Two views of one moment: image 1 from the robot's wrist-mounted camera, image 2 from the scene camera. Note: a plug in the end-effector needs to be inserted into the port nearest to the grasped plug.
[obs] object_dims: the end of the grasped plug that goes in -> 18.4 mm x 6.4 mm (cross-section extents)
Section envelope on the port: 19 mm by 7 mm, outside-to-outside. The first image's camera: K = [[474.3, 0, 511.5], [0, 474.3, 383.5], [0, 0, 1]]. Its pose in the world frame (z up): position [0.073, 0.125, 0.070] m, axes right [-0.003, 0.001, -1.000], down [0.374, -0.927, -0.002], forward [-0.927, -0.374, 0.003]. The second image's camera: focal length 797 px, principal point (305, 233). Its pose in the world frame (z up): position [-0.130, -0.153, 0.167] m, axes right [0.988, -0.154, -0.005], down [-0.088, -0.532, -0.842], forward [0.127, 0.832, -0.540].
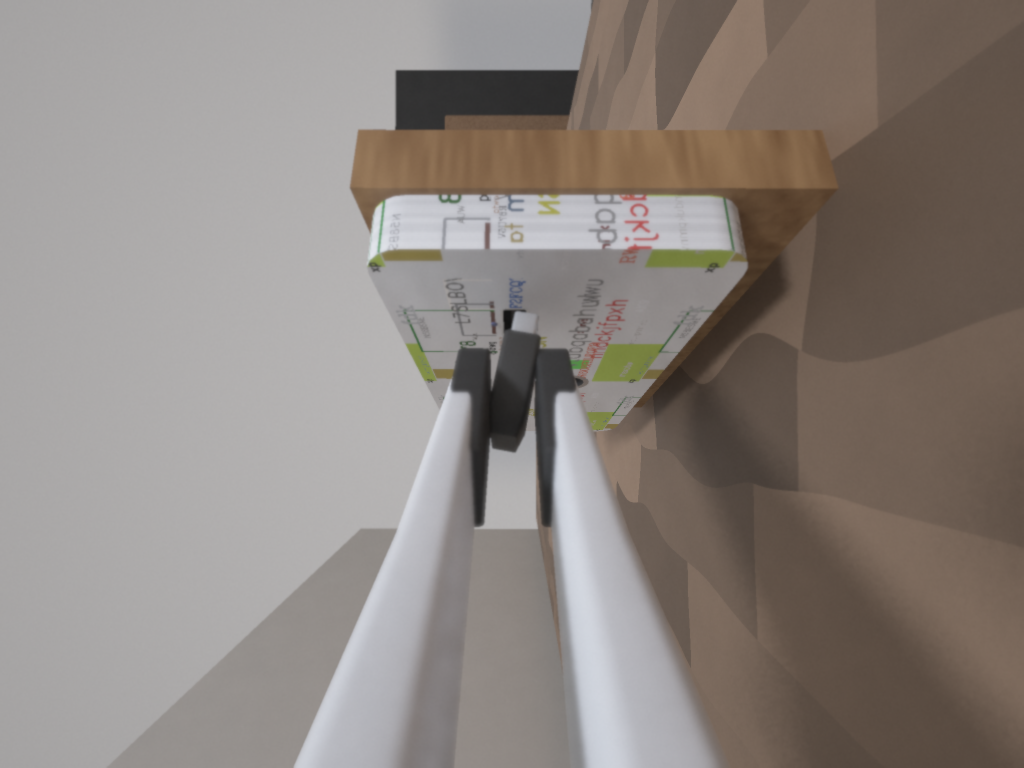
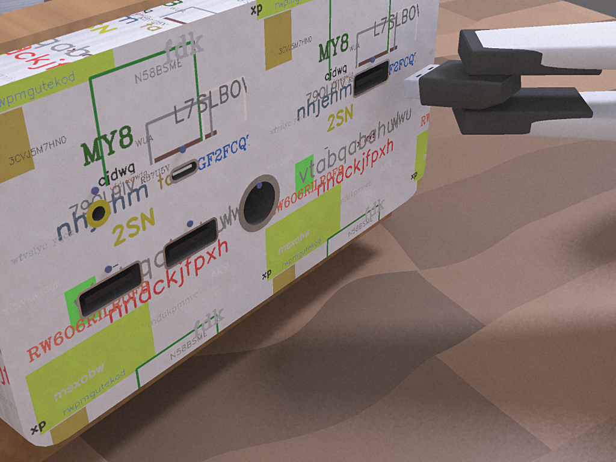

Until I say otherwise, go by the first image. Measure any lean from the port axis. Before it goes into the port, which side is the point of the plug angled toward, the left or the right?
It's angled toward the right.
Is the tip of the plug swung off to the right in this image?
Yes.
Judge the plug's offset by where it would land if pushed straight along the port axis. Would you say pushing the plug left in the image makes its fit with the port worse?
No
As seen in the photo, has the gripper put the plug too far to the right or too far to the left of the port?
It has put it too far to the right.
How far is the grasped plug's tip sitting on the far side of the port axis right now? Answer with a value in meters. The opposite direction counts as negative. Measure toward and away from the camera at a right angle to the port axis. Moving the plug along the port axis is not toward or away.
-0.0141
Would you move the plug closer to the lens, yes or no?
No
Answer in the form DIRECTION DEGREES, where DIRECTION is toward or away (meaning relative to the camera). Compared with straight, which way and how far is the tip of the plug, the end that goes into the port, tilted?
away 4
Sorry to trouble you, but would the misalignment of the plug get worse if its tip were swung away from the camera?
Yes
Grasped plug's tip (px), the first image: (526, 329)
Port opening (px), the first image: (514, 323)
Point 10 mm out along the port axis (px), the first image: (514, 353)
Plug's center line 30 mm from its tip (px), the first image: (505, 431)
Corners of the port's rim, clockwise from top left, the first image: (502, 309), (526, 309), (525, 336), (503, 336)
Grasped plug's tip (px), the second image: (417, 81)
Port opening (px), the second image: (371, 78)
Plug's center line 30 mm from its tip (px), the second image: (501, 85)
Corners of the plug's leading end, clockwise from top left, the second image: (402, 80), (430, 63), (431, 82), (404, 99)
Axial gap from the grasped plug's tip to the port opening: 0.0089 m
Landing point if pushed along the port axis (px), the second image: (395, 74)
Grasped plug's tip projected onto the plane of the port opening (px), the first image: (526, 301)
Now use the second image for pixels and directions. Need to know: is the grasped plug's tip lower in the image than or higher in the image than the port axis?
Higher
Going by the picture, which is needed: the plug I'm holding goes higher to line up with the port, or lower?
lower
